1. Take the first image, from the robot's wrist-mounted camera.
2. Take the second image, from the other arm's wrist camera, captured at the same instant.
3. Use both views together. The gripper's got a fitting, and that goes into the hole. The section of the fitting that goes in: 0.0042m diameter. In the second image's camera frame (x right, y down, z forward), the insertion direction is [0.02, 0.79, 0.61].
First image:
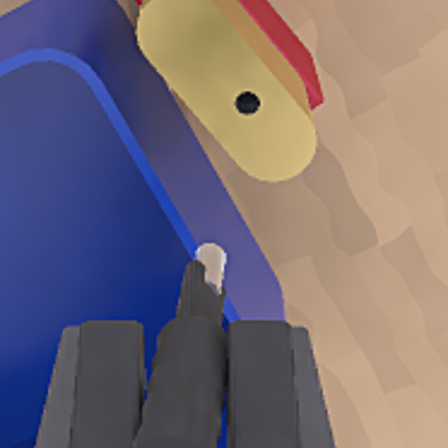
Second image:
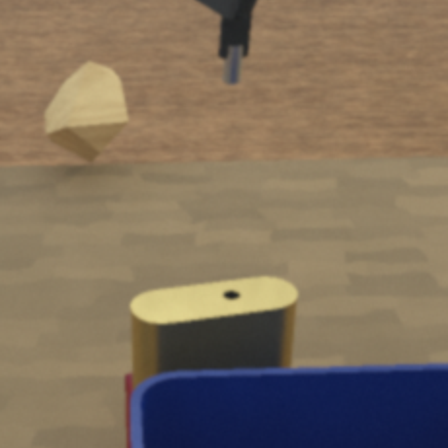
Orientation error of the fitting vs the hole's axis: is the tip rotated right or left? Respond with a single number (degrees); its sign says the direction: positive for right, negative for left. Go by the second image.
-2
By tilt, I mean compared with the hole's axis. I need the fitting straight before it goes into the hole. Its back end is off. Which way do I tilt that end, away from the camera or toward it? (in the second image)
Away from the camera.
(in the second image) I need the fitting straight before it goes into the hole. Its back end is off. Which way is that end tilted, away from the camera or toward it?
Toward the camera.
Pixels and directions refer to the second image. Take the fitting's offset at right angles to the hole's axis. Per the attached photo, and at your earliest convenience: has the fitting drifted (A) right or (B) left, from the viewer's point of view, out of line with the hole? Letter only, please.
B
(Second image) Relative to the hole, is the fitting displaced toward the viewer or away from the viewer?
Toward the viewer
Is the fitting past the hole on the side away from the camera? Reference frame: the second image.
No
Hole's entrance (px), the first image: [247, 103]
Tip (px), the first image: [210, 255]
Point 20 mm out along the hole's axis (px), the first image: [250, 143]
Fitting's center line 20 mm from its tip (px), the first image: [194, 345]
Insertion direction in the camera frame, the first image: [0.03, -0.25, 0.97]
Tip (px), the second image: [231, 80]
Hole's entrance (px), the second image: [231, 295]
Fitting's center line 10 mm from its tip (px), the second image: [234, 38]
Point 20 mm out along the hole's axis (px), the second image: [234, 227]
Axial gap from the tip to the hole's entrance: 60.2 mm
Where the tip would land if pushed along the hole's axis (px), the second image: [222, 307]
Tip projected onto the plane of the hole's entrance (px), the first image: [212, 104]
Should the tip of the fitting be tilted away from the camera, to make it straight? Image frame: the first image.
Yes
